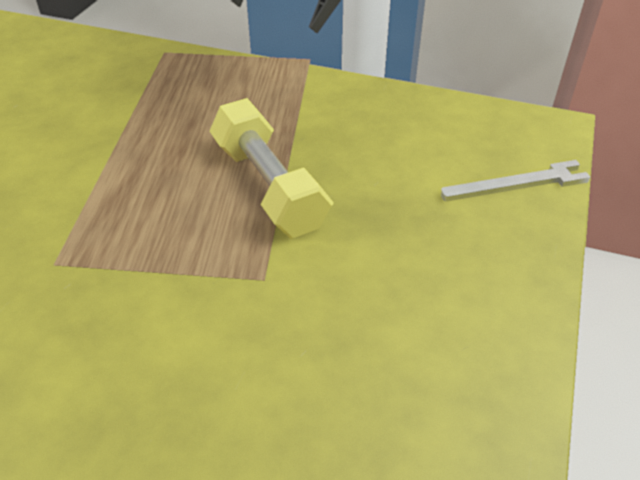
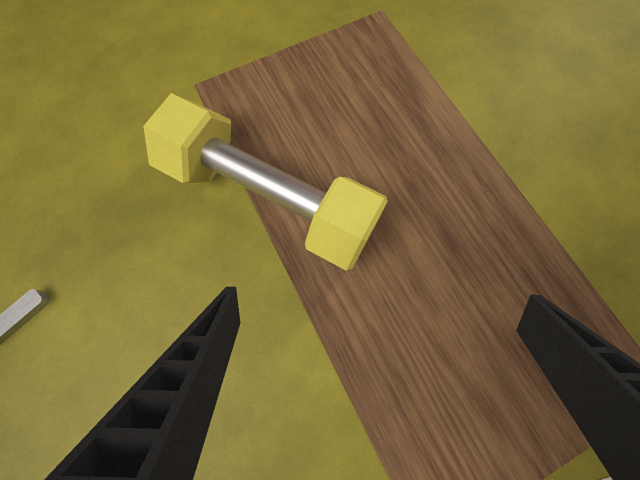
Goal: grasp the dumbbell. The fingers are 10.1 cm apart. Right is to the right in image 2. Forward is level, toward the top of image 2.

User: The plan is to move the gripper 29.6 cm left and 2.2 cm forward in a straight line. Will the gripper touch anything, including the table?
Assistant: No
